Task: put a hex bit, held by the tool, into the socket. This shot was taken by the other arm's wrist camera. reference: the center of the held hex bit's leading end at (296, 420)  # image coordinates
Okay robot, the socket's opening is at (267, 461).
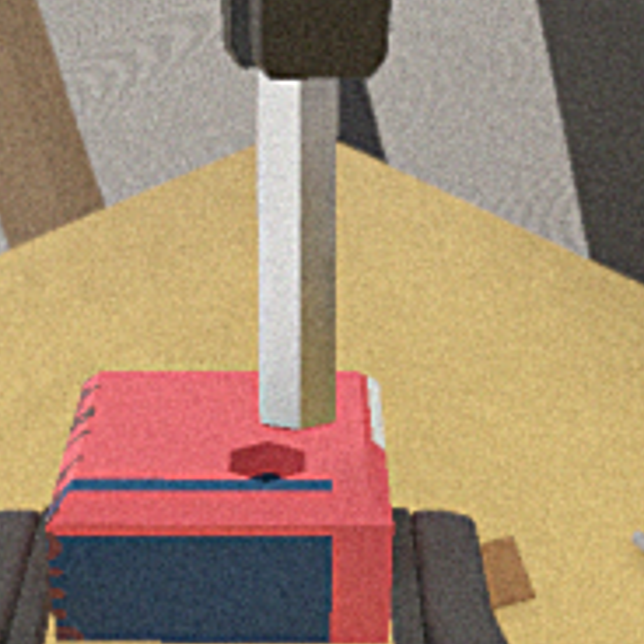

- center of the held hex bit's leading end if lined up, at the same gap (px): (266, 407)
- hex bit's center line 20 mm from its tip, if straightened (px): (296, 222)
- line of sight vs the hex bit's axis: 72°
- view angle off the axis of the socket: 62°
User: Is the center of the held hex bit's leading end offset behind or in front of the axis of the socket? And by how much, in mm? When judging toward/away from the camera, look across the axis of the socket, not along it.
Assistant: 3 mm in front
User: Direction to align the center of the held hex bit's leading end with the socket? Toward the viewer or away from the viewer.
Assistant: away
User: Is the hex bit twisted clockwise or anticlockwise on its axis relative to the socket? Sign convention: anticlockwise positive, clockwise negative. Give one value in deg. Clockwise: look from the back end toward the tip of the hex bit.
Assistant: 3
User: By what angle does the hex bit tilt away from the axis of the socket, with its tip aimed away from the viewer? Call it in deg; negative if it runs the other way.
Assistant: -9
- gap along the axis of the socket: 6 mm
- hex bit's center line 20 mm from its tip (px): (296, 213)
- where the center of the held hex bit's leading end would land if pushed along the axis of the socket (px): (296, 474)
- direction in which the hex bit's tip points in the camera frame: [0.00, 0.96, 0.29]
